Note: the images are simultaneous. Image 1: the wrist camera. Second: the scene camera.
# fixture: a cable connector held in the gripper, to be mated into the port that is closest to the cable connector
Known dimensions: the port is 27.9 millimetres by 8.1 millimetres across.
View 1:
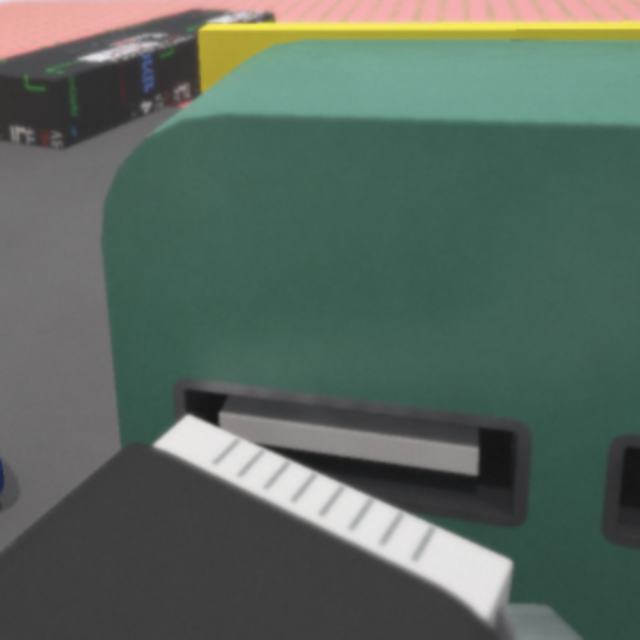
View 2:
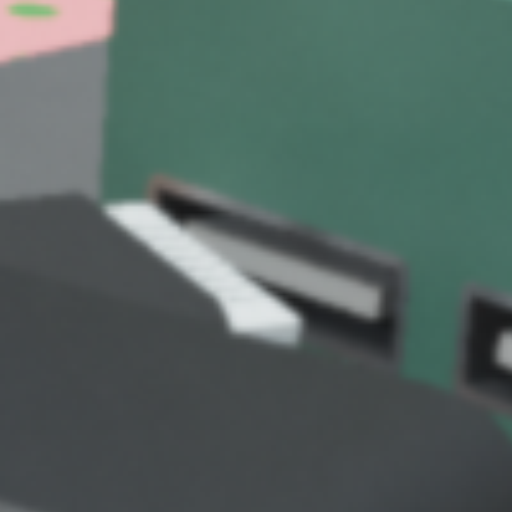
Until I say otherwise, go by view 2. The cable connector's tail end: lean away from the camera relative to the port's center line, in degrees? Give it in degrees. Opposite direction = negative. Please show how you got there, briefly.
Leading end at (218, 303)
10 mm back along its center line: (111, 316)
If it were straight, that would be at (135, 326)
The difference has a component of 24.6 px away from the camera
At about 8.42 px/mm, that's 24.6 / 8.42 = 2.9 mm
Its tail end leans asin(2.9 / 10) = 17° that way, so its leading end points toward the camera
So: 17
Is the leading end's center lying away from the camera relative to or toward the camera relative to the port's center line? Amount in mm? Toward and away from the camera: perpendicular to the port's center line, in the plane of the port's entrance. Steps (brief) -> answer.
View 2: leading end at (218, 303), port at (273, 272)
View 1: leading end at (330, 517), port at (341, 449)
Let g be the gap along the axis, d the offset away from view 2's camera, and s the offset downward in view 2
s ≈ 1.3 mm
In view 2 it looks 5.0 mm out along the axis: 0.7 g + 0.71 d = 5.0
In view 1 it looks 0.4 mm across the axis (right is positive): -0.79 d + 0.61 s = 0.4
Solving: g = 6.6 mm, d = 0.5 mm
So: Away, 0.5 mm
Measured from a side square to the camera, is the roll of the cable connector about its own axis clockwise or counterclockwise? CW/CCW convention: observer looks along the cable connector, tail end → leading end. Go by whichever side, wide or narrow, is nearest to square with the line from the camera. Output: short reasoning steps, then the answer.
Across its leading end, its midline runs from (215, 347) to (222, 259)
Square to the camera, that would run from (224, 350) to (213, 256)
So it's rolled about 24° clockwise
So: Clockwise
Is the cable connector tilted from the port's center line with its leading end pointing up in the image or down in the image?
Down
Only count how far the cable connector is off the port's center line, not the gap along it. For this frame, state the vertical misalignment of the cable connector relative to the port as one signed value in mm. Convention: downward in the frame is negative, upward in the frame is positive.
-1.3 mm
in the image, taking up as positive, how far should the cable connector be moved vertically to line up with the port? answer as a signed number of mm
+1.3 mm
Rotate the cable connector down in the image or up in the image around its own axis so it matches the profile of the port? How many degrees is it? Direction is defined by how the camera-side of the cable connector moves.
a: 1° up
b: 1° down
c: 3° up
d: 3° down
c
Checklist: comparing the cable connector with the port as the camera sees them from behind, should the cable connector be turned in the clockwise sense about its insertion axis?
No
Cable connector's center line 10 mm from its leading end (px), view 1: (262, 608)
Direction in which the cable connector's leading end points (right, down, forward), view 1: [0.58, -0.27, 0.77]
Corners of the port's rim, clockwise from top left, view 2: (156, 185), (401, 269), (393, 363), (151, 275)
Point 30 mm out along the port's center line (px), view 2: (18, 340)
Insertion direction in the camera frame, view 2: [0.68, -0.20, 0.71]
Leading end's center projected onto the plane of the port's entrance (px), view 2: (272, 289)
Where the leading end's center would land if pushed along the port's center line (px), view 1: (342, 463)
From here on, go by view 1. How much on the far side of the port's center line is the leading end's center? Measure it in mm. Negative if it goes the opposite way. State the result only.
1.4
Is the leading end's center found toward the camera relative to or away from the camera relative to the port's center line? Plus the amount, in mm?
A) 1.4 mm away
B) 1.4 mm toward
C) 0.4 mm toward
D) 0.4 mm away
A
